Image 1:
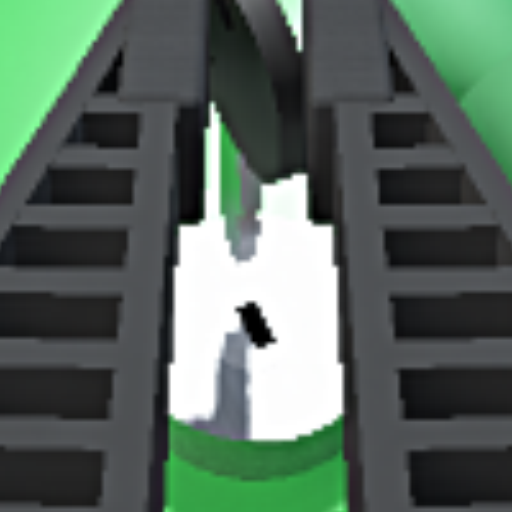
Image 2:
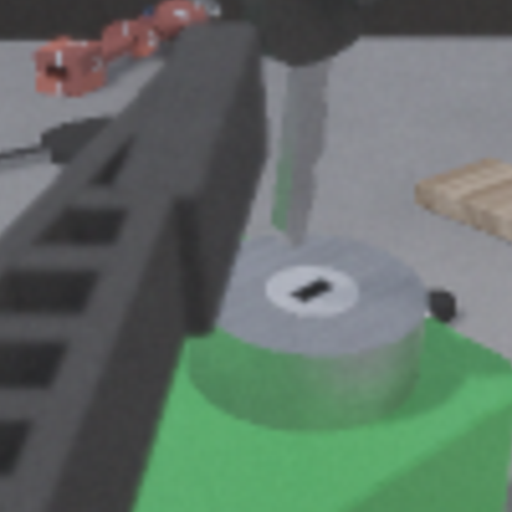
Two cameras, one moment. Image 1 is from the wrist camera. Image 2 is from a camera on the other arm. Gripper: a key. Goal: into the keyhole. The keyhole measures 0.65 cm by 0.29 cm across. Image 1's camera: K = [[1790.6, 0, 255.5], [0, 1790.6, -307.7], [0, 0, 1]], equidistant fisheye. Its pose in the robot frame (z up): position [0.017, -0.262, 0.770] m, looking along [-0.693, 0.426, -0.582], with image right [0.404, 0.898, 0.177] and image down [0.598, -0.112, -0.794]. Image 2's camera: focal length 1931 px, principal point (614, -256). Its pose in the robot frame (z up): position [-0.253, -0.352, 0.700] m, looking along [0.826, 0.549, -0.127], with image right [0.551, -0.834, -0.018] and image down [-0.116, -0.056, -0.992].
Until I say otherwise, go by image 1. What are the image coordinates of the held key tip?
(243, 255)
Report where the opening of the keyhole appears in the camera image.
(256, 324)
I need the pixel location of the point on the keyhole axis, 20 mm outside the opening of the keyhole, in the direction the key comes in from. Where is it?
(256, 234)
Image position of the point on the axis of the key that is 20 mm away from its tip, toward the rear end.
(242, 156)
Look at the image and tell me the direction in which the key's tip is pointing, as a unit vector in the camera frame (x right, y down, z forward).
[0.00, 0.76, 0.65]
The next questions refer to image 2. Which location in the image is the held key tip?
(291, 243)
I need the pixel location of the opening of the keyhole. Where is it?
(312, 290)
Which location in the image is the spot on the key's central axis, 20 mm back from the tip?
(308, 98)
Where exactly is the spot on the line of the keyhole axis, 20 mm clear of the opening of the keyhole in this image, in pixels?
(329, 149)
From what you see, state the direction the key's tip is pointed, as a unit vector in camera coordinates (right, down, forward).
[-0.14, 0.96, 0.23]
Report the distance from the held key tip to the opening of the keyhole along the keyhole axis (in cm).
0.83 cm
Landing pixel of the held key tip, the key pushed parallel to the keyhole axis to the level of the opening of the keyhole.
(284, 301)
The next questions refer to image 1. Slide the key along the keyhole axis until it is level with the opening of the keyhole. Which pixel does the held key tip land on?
(243, 291)
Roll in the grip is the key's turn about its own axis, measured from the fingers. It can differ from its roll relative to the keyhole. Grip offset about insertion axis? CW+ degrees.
-25.1°
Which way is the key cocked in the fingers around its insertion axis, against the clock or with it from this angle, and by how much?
Against the clock, 25.1°
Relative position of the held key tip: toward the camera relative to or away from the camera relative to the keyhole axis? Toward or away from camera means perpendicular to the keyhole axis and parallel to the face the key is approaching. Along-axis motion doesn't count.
away
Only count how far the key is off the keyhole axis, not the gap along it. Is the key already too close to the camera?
No
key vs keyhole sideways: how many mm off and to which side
1.4 mm, left
